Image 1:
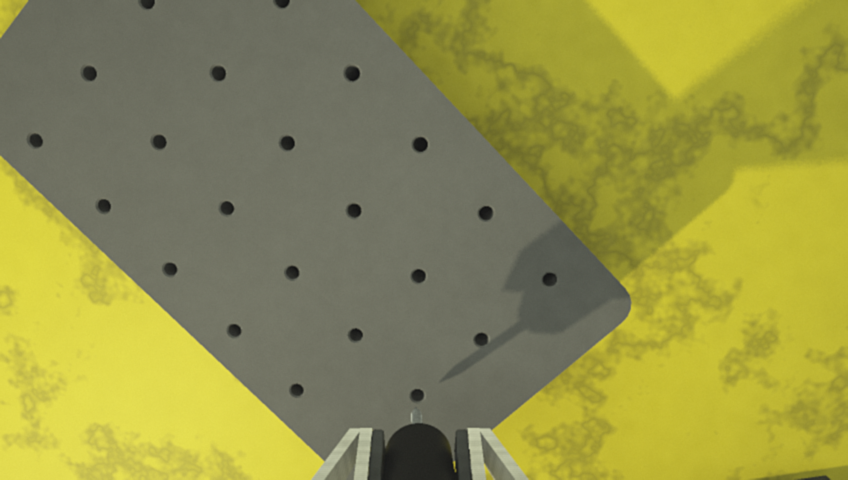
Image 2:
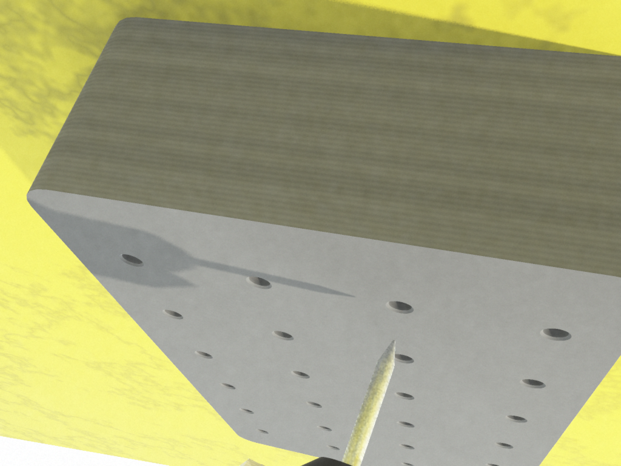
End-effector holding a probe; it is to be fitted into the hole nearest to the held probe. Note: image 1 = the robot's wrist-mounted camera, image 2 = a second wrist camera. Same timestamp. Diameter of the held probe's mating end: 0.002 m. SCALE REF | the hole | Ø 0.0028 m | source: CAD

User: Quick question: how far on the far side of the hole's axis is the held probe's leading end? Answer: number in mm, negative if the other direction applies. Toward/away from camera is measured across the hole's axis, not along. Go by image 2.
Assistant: -0.2
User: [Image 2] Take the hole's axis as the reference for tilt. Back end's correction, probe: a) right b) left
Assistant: a
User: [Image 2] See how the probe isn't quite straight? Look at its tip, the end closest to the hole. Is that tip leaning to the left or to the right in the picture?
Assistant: Right
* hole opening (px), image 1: (417, 395)
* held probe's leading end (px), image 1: (416, 407)
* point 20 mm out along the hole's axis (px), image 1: (408, 454)
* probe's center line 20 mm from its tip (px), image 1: (418, 463)
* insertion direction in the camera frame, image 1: [0.07, -0.18, 0.98]
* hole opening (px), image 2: (399, 307)
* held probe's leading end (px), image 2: (394, 340)
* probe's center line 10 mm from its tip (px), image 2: (365, 421)
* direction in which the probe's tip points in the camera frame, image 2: [0.37, -0.82, 0.43]
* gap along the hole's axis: 4.3 mm
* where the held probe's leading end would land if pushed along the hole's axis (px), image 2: (400, 307)
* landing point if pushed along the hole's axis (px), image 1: (417, 396)
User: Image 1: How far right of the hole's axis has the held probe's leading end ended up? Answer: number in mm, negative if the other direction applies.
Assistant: 0.0
